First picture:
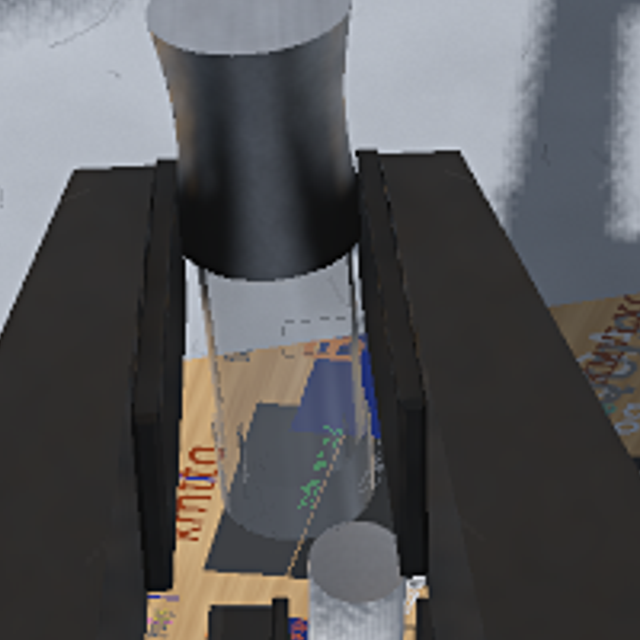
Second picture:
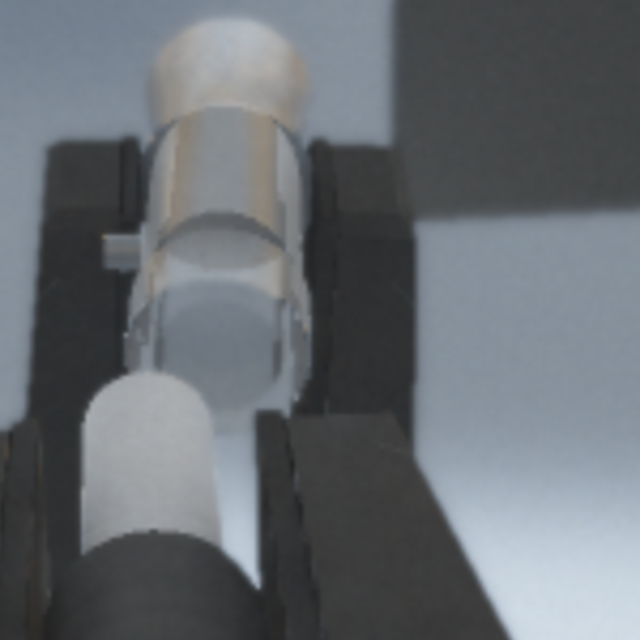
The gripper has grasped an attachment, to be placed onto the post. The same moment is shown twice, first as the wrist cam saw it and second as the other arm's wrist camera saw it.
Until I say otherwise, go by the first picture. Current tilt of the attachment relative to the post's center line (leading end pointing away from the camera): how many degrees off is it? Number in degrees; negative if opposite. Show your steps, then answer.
Leading end at (297, 484)
50 mm back along its center line: (251, 31)
If it were straight, that would be at (292, 67)
The difference has a component of 40.8 px further from the camera
At about 7.12 px/mm, that's 40.8 / 7.12 = 5.7 mm
Its rear end leans asin(5.7 / 50) = 7° that way, so its leading end points nearer to the camera
Final answer: -7

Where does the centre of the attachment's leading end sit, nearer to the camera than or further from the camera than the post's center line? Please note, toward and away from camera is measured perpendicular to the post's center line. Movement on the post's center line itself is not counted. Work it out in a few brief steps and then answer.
Leading end at (297, 484), post at (357, 561)
Gap along the axis ≈ 9.3 mm
Pushed straight on, it lands at (298, 546)
Its miss has a component of 14.5 px further from the camera
Scale that way ≈ 8.29 px/mm
Offset = 14.5 / 8.29 = 1.7 mm
Final answer: Further

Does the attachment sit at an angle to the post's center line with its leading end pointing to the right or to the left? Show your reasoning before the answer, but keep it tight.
Leading end at (297, 484)
50 mm back along its center line: (251, 31)
If it were straight, that would be at (292, 67)
The difference has a component of 43.5 px to the left
At about 12.27 px/mm, that's 43.5 / 12.27 = 3.5 mm
Its rear end leans asin(3.5 / 50) = 4° that way, so its leading end points to the right
Final answer: Right

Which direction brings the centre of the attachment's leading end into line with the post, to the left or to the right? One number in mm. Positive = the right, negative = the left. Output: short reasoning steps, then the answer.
Leading end at (297, 484), post at (357, 561)
Gap along the axis ≈ 9.3 mm
Pushed straight on, it lands at (298, 546)
Its miss has a component of 59.2 px to the left
Scale that way ≈ 10.02 px/mm
Offset = 59.2 / 10.02 = 5.9 mm
Final answer: 5.9

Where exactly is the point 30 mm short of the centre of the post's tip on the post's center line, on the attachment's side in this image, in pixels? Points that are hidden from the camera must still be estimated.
(361, 345)

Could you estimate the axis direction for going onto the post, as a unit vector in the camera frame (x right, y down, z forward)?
[0.00, 0.82, 0.57]

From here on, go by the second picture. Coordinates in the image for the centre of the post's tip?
(147, 430)

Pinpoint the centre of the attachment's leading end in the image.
(218, 357)

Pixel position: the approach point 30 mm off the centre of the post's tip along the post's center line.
(142, 286)

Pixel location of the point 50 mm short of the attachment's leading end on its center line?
(228, 106)

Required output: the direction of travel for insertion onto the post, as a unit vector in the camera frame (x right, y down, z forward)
[0.04, 0.36, -0.93]

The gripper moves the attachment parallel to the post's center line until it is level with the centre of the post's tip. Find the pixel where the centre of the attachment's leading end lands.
(223, 406)
